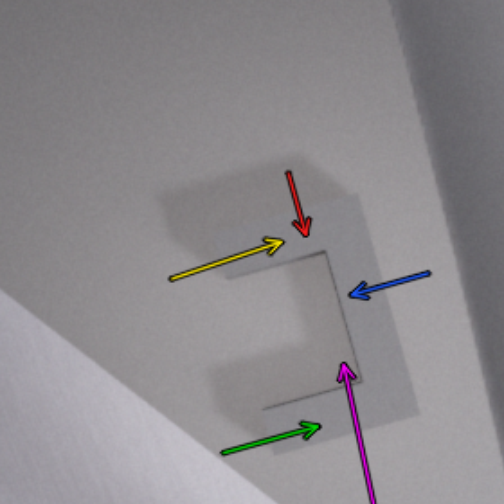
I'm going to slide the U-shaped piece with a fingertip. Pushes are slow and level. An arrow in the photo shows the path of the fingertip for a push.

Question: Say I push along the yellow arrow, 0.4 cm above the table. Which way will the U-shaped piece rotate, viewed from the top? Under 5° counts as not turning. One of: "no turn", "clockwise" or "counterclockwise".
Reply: clockwise
